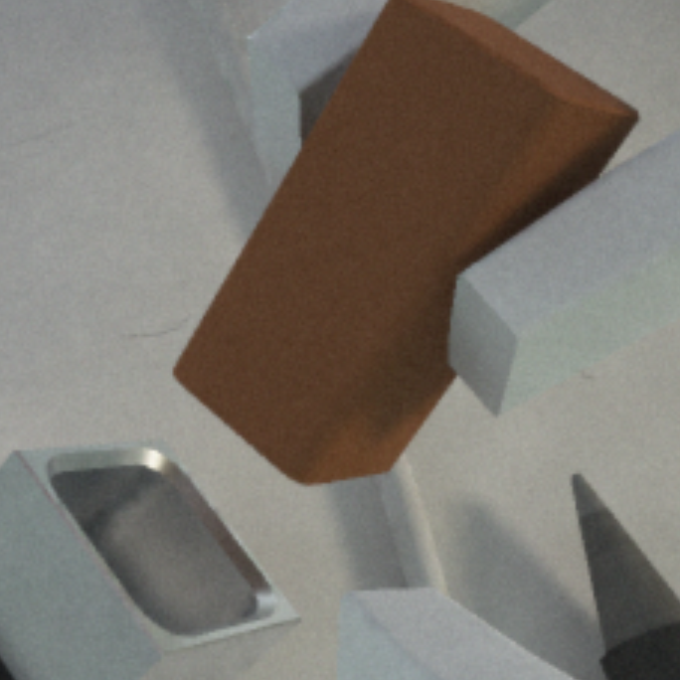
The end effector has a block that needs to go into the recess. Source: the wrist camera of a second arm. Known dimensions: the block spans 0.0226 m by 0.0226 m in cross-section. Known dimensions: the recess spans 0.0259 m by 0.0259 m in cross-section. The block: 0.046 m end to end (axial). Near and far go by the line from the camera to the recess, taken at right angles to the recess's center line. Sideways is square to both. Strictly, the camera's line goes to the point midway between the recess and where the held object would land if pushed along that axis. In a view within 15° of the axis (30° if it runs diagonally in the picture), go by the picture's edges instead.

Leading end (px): [280, 422]
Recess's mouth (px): [164, 536]
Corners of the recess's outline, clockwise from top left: [44, 465], [163, 454], [277, 603], [164, 631]
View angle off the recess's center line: 61°
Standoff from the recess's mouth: 21 mm
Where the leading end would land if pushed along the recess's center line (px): [172, 536]
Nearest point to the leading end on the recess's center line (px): [273, 422]

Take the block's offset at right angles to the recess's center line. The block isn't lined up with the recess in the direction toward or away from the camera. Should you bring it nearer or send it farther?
Nearer

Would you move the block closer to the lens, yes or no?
Yes

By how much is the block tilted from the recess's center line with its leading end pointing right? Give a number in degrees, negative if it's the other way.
11

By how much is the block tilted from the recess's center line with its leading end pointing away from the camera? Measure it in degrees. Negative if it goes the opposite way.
-2

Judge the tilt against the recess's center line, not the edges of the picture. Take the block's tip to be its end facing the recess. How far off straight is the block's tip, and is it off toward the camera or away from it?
2°, toward the camera

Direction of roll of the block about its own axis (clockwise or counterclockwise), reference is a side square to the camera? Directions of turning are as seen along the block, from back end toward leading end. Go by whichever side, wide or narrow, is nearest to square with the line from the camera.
Clockwise
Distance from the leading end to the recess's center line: 2 mm
